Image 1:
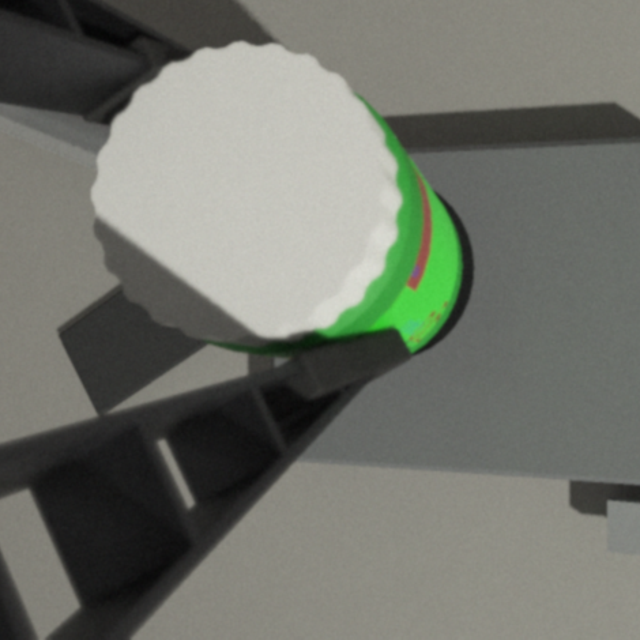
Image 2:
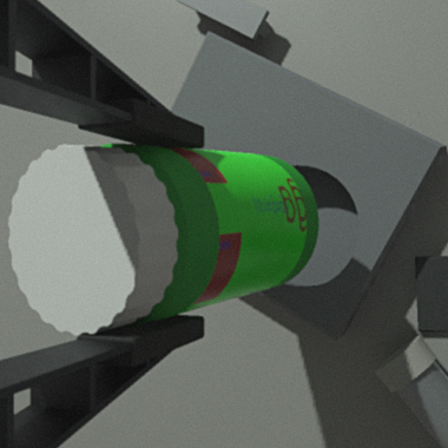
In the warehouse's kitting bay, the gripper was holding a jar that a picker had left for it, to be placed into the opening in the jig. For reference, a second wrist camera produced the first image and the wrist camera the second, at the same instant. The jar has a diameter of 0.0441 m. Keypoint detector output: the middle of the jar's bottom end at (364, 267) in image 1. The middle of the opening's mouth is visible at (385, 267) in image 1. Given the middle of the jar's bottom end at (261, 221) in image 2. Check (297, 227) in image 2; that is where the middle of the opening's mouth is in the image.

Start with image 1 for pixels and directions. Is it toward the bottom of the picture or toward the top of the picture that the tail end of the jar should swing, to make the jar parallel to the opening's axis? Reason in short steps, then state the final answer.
Leading end at (364, 267)
50 mm back along its center line: (299, 227)
If it were straight, that would be at (252, 277)
The difference has a component of 45.2 px toward the top of the picture
At about 5.89 px/mm, that's 45.2 / 5.89 = 7.7 mm
Its tail end leans asin(7.7 / 50) = 9° that way, so its leading end points toward the bottom of the picture
Answer: down
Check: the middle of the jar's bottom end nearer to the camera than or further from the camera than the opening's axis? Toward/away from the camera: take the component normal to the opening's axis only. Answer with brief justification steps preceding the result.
Image 1: leading end at (364, 267), opening at (385, 267)
Image 2: leading end at (261, 221), opening at (297, 227)
Let g be the gap along the axis, d the offset away from image 1's camera, and s the offset downward in image 1
s ≈ -0.5 mm
In image 1 it looks 4.7 mm out along the axis: 0.36 g + 0.93 d = 4.7
In image 2 it looks 11.8 mm out along the axis: 0.26 g - 0.89 d - 0.37 s = 11.8
Solving: g = 26.7 mm, d = -5.3 mm
Answer: nearer
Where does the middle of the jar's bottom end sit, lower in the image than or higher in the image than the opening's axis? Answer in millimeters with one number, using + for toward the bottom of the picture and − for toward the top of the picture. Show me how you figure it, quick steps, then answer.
Leading end at (364, 267), opening at (385, 267)
Gap along the axis ≈ 26.6 mm
Pushed straight in, it lands at (405, 263)
Its miss has a component of 2.2 px toward the top of the picture
Scale that way ≈ 4.01 px/mm
Offset = 2.2 / 4.01 = 0.5 mm
Answer: -0.5
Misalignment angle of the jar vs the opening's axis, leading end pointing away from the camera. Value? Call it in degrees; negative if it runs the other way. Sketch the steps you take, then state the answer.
Leading end at (364, 267)
50 mm back along its center line: (299, 227)
If it were straight, that would be at (252, 277)
The difference has a component of 47.9 px nearer to the camera
At about 5.28 px/mm, that's 47.9 / 5.28 = 9.1 mm
Its tail end leans asin(9.1 / 50) = 10° that way, so its leading end points further from the camera
Answer: +10
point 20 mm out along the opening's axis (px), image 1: (354, 270)
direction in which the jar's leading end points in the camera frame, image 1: [0.15, 0.18, 0.97]
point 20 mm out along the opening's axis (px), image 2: (282, 226)
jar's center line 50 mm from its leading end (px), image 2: (162, 231)
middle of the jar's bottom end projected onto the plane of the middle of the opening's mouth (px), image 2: (284, 222)
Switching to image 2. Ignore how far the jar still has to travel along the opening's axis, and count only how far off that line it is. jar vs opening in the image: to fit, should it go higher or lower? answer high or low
low
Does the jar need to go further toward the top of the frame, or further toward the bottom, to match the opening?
Further toward the bottom
